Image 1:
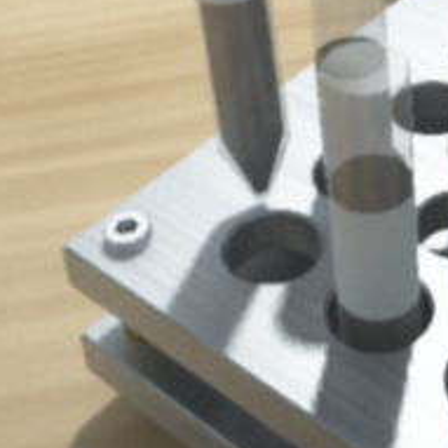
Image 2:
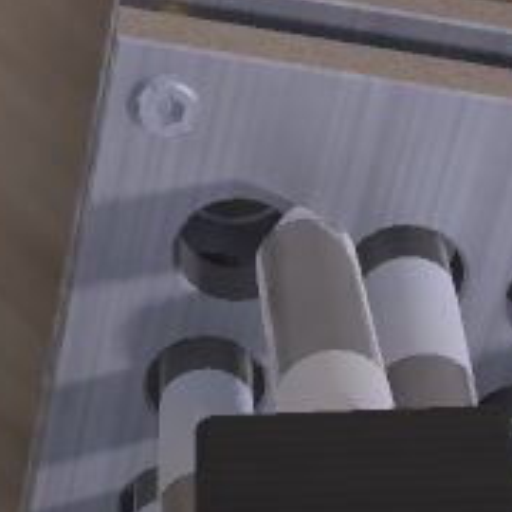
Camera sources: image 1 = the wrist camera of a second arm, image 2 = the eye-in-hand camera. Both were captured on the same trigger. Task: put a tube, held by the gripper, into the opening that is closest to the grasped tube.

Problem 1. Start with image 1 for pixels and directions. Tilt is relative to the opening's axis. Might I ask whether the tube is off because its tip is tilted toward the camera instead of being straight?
Yes
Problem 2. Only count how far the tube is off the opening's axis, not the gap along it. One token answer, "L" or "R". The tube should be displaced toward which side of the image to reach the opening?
R
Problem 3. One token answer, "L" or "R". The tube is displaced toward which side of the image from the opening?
L
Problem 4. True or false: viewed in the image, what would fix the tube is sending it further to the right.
True
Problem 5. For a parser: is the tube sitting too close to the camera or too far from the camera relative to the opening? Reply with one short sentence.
It is too far from the camera.
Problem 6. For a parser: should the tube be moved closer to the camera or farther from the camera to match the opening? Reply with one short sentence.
It should be moved closer to the camera.
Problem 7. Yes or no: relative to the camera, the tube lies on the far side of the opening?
Yes
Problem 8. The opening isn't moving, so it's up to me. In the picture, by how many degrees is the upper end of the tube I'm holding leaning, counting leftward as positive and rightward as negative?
2°
